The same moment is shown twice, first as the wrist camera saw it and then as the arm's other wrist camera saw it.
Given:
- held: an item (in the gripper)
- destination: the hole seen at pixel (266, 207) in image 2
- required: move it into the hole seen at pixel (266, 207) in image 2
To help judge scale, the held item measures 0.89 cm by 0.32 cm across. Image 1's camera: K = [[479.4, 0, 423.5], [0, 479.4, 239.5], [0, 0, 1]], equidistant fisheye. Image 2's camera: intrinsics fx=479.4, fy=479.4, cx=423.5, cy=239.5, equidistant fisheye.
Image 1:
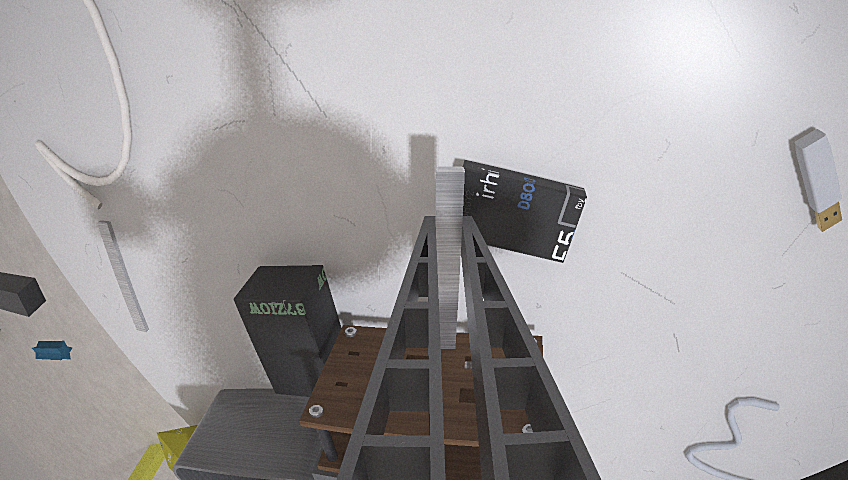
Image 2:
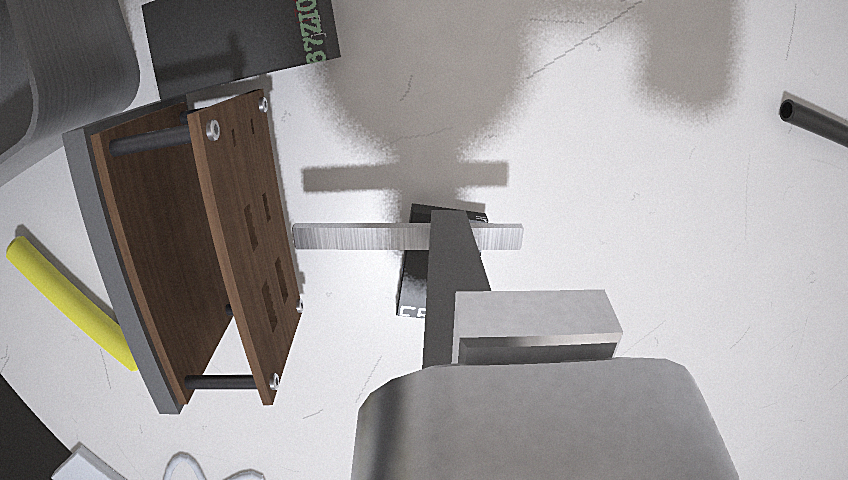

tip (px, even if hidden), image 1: (444, 347)
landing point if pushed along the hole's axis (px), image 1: (445, 361)
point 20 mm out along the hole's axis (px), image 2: (322, 201)
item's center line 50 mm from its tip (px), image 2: (437, 236)
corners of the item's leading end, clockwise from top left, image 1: (434, 345), (453, 345), (453, 348), (435, 349)
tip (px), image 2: (293, 236)
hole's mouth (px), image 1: (417, 358)
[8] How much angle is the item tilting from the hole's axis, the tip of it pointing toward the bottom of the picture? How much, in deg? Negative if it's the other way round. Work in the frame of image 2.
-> -5
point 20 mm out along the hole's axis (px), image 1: (414, 323)
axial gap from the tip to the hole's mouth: 0.008 m
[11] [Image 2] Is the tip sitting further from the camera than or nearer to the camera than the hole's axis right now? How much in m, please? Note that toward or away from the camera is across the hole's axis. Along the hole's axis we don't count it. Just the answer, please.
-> further, 0.004 m
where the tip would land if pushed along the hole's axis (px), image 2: (272, 238)
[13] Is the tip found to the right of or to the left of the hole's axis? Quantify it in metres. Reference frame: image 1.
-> right, 0.011 m
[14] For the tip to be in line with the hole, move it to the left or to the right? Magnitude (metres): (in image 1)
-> left, 0.011 m
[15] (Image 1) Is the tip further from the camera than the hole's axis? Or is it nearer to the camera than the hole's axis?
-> nearer
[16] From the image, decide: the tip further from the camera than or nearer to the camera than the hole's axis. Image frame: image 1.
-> nearer
